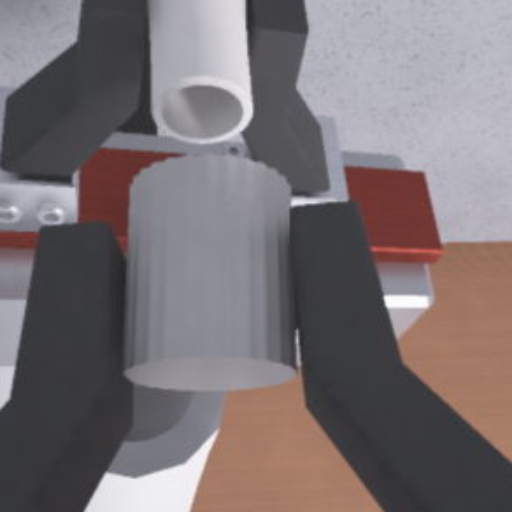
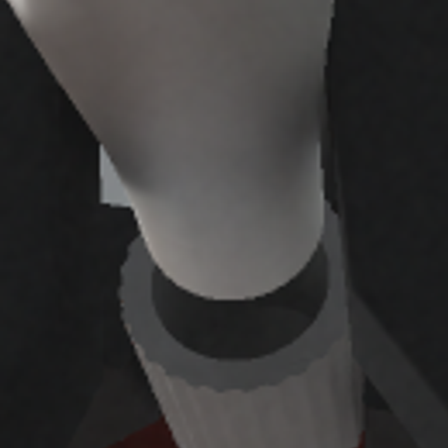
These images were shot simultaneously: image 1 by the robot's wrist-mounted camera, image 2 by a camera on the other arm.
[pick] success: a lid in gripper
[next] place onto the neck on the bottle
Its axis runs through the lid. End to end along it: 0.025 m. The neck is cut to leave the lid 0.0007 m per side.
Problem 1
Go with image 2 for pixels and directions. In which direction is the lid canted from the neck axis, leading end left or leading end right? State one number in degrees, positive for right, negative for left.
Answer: -1

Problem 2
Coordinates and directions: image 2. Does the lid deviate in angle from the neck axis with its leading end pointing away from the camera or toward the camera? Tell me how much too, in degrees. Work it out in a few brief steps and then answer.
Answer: Leading end at x=240, y=277
20 mm back along its center line: x=265, y=373
If it were straight, that would be at x=257, y=347
The difference has a component of 27.3 px toward the camera
At about 9.72 px/mm, that's 27.3 / 9.72 = 2.8 mm
Its tail end leans asin(2.8 / 20) = 8° that way, so its leading end points away from the camera
So: away, 8°

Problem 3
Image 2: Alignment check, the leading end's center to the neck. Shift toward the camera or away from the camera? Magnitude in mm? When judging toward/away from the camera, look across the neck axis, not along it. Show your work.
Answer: Image 2: leading end at x=240, y=277, neck at x=234, y=215
Image 1: leading end at x=211, y=193, neck at x=202, y=113
Let g be the gap along the axis, d the offset away from image 2's camera, and s the offset to the right in image 2
s ≈ -0.7 mm
In image 2 it looks 5.4 mm out along the axis: 0.4 g - 0.92 d - 0.01 s = 5.4
In image 1 it looks 10.4 mm out along the axis: 0.77 g - 0.61 d - 0.21 s = 10.4
Solving: g = 13.2 mm, d = -0.1 mm
So: away, 0.1 mm

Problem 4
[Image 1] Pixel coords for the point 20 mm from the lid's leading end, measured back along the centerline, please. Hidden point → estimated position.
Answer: x=211, y=339

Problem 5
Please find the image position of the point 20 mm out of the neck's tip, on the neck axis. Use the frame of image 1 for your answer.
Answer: x=209, y=236

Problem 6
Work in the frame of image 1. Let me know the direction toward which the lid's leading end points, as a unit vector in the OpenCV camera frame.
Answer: [-0.03, -0.95, 0.31]

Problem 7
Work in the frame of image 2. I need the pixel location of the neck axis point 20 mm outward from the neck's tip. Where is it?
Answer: x=253, y=301

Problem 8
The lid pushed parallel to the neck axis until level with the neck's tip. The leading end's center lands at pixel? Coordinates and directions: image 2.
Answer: x=225, y=218

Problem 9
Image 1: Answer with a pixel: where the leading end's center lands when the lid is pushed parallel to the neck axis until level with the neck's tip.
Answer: x=207, y=114

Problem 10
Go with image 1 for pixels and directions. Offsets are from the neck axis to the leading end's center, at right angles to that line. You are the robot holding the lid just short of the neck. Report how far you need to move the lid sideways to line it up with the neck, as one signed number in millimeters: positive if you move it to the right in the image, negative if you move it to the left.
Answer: -0.6 mm

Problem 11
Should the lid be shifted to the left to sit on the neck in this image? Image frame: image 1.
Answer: Yes
